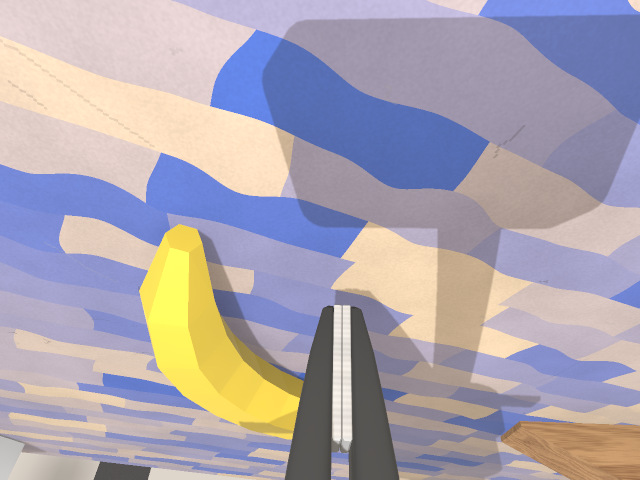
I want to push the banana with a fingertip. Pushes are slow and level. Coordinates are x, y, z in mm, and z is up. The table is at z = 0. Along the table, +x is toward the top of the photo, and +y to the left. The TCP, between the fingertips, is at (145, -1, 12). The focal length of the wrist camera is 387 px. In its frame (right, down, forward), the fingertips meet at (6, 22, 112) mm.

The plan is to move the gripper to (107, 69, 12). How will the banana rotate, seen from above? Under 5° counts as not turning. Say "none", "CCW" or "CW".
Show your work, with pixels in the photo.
The push goes from (341, 314) to (147, 360).
In the photo, it goes mostly left.
The center of mass is at (251, 378).
The push's line passes above the center of mass.
Pushing left, above the center of mass, turns it counterclockwise.
Answer: CCW
